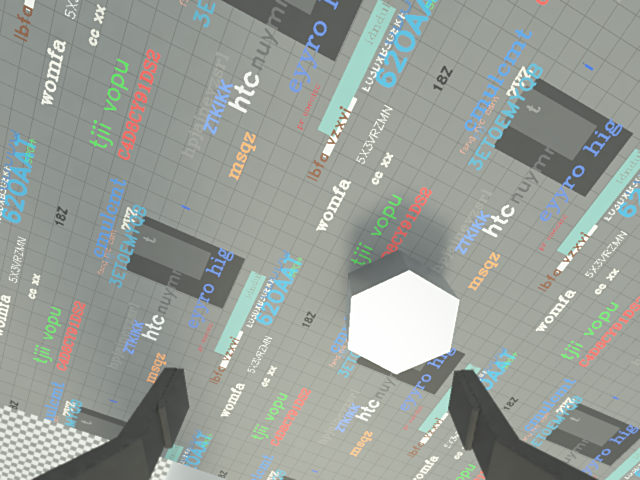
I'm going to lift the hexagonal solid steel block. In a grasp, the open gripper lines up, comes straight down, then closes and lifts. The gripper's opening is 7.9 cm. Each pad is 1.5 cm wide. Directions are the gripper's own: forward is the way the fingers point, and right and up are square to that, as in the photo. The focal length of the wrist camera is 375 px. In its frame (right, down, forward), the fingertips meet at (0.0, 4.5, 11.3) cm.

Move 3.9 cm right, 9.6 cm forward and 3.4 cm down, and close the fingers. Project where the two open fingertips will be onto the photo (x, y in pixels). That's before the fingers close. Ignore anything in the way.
(317, 313) and (455, 314)

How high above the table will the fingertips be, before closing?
1.2 cm

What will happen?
It's held firmly, and lifts cleanly.
